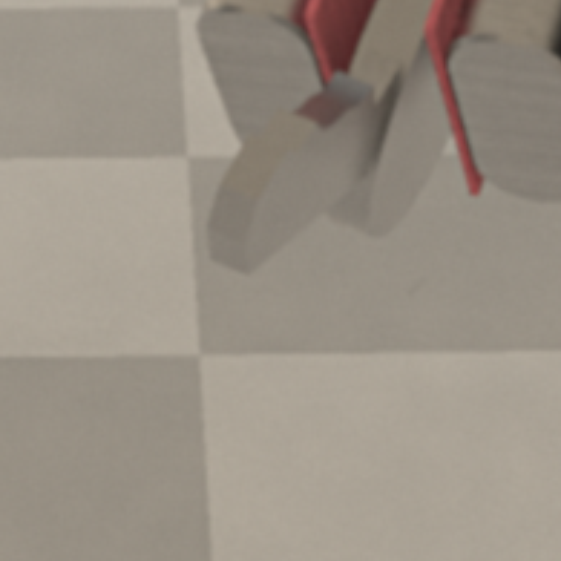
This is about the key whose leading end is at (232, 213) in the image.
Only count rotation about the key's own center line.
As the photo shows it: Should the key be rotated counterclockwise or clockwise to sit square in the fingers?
counterclockwise
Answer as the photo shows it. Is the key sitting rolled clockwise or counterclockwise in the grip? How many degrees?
clockwise, 15.4°
